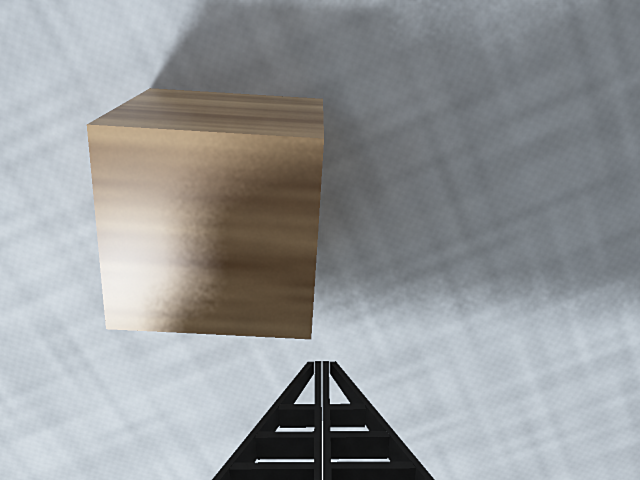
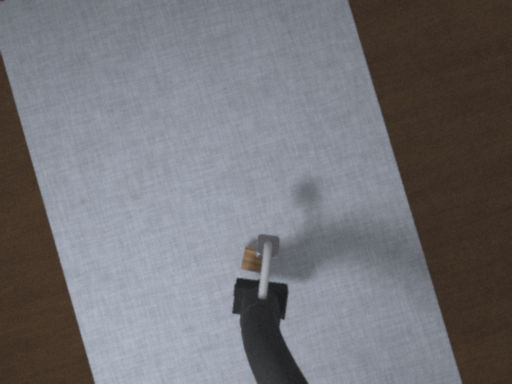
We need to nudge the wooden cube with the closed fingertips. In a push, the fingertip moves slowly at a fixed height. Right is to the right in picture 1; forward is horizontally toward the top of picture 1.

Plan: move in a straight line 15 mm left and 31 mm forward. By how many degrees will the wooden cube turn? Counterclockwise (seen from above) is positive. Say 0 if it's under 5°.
7

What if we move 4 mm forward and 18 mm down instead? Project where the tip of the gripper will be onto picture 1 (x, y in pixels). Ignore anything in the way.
(321, 312)

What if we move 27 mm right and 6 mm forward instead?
(439, 344)

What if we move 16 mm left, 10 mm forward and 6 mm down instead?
(256, 316)

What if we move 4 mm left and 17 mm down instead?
(306, 327)
